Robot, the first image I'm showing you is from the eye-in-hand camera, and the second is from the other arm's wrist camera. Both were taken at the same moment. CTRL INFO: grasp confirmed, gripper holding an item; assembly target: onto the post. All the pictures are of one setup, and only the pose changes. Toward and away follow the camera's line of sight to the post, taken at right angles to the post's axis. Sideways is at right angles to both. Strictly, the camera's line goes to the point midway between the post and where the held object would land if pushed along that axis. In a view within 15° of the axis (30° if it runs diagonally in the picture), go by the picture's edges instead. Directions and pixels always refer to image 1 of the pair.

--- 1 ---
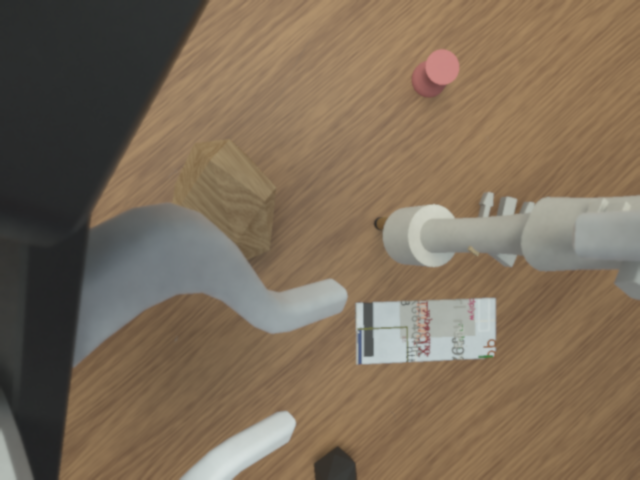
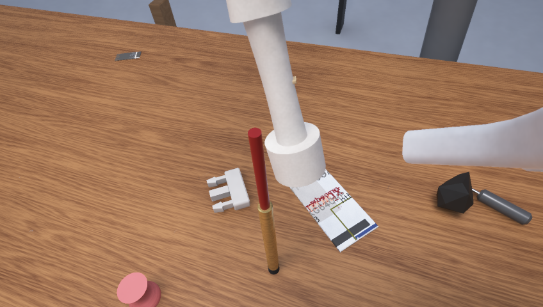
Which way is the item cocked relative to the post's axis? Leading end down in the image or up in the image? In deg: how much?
Down, 4°
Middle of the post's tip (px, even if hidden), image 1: x=489, y=227
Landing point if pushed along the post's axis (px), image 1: x=401, y=235
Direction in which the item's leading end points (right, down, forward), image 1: [-0.40, 0.00, 0.92]

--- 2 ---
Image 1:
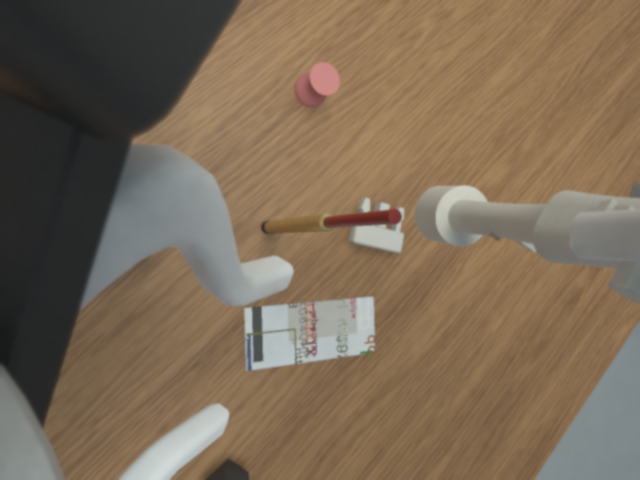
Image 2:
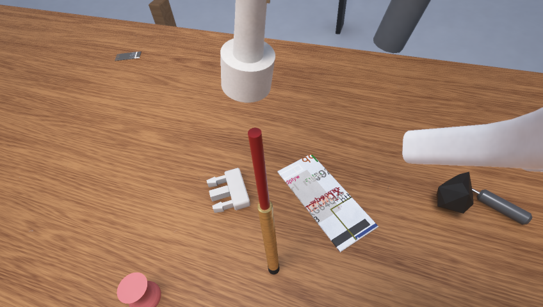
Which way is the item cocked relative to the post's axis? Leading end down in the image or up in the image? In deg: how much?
Up, 5°
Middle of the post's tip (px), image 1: x=395, y=216
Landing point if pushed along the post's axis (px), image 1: x=399, y=217
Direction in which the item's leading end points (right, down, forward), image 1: [-0.26, -0.11, 0.96]

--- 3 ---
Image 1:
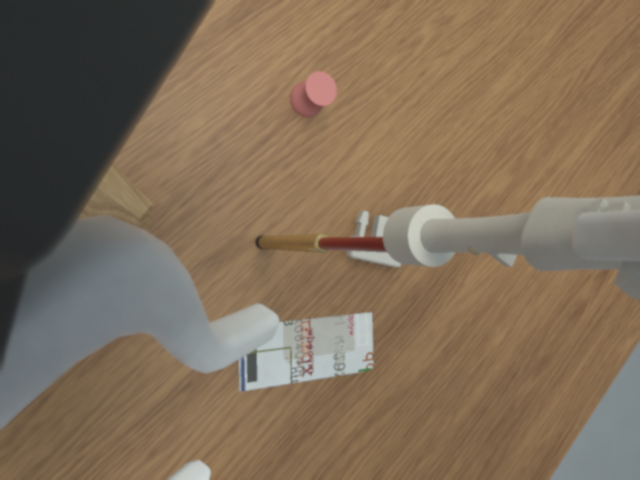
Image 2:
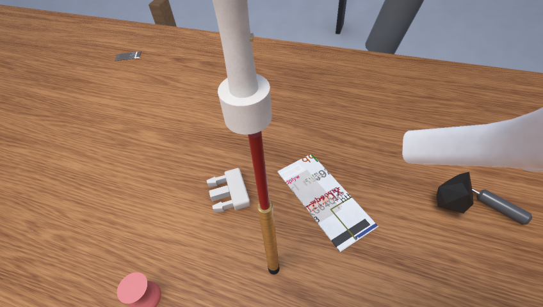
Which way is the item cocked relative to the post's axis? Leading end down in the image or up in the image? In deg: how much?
0°
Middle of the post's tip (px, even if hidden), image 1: x=393, y=244
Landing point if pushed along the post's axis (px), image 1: x=386, y=236
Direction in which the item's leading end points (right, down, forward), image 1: [-0.40, 0.00, 0.92]

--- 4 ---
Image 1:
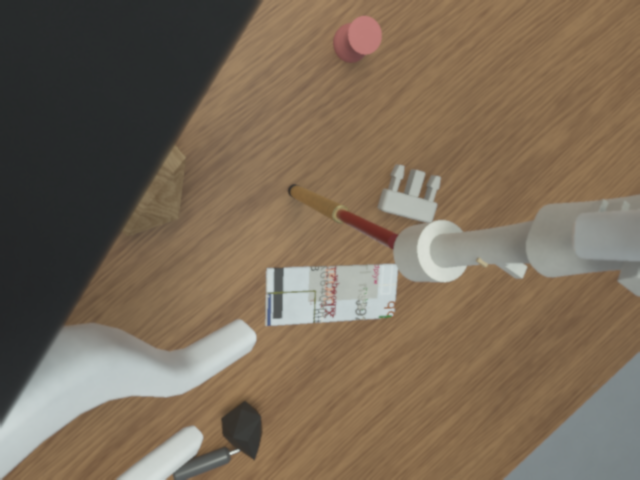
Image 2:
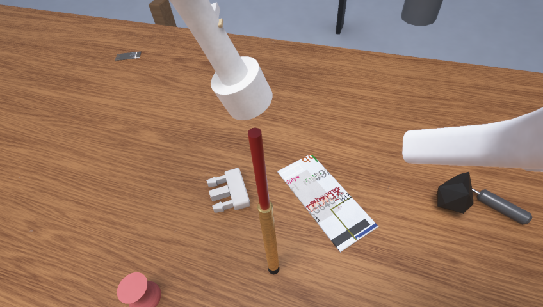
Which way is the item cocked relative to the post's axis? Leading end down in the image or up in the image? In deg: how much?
Down, 17°
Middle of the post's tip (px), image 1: x=395, y=242
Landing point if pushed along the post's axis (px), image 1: x=395, y=242
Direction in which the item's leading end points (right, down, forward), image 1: [-0.35, 0.08, 0.93]

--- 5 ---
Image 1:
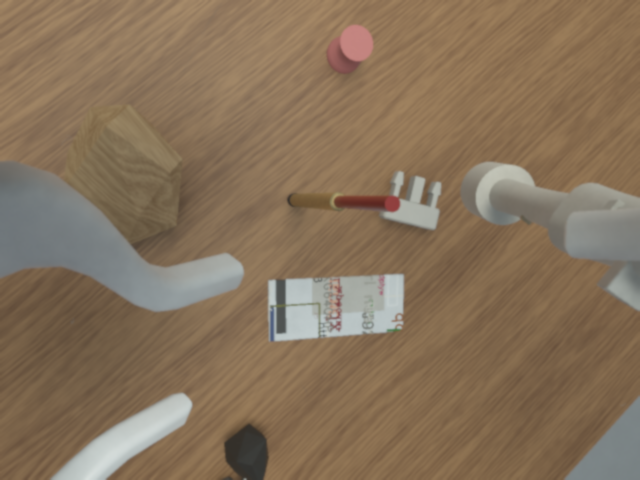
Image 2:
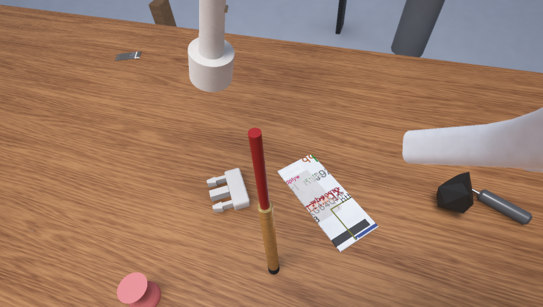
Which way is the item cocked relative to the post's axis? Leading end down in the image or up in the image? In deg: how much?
Up, 8°
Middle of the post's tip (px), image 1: x=392, y=203
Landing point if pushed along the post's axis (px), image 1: x=463, y=190
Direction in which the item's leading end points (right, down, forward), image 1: [-0.04, -0.23, 0.97]
